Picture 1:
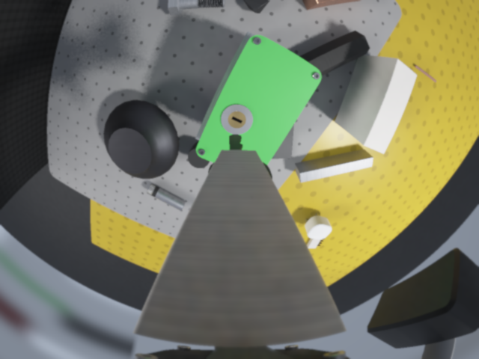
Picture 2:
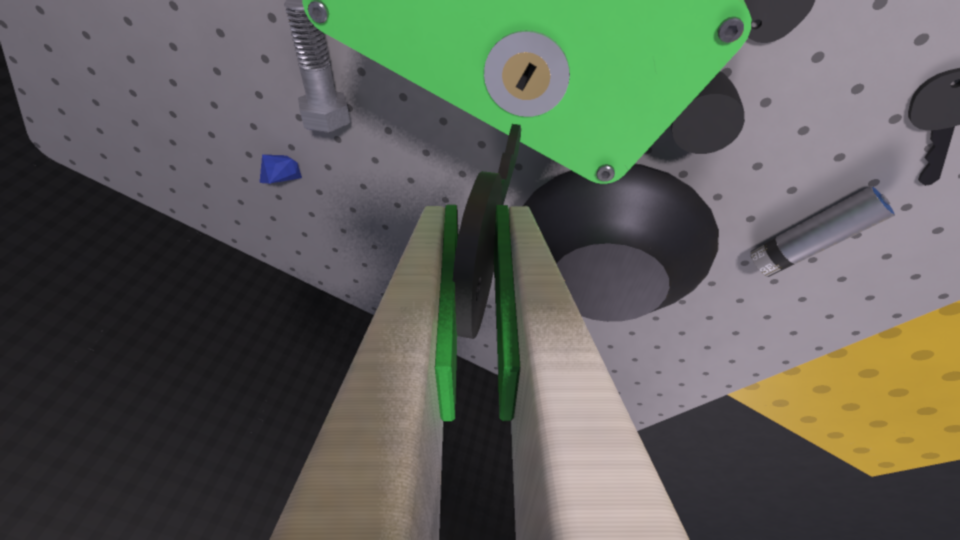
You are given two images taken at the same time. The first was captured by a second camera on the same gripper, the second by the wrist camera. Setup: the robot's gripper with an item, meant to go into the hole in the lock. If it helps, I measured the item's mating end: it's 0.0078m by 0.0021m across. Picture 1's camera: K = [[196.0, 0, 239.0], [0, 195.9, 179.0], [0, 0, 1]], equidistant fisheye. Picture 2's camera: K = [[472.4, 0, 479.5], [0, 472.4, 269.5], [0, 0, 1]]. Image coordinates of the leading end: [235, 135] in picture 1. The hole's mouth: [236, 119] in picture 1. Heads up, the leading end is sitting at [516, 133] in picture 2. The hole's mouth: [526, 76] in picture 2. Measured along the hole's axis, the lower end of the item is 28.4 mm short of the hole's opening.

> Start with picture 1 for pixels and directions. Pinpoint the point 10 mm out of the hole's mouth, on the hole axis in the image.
[236, 123]

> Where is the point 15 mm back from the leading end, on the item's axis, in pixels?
[236, 145]

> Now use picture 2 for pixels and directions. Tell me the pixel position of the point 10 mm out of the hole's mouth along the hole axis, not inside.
[520, 93]

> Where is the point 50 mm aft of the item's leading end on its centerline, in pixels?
[474, 271]

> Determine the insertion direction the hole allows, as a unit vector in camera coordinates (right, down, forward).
[0.21, -0.71, 0.67]

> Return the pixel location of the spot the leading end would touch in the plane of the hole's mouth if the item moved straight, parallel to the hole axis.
[532, 81]

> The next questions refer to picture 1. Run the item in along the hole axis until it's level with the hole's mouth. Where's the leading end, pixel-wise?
[235, 122]

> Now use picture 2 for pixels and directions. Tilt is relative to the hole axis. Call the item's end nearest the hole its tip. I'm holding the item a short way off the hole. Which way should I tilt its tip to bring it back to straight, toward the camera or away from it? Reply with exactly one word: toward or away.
toward

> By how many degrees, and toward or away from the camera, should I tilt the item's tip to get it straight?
3 degrees, toward the camera.

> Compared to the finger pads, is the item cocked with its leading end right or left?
right

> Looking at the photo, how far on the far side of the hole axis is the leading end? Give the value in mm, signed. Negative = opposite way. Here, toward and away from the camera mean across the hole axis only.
0.6

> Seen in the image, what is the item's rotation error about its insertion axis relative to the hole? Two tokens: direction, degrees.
anticlockwise 25

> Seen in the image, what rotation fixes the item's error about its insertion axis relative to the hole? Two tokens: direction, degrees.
clockwise 25

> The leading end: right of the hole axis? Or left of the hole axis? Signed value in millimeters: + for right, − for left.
2.1
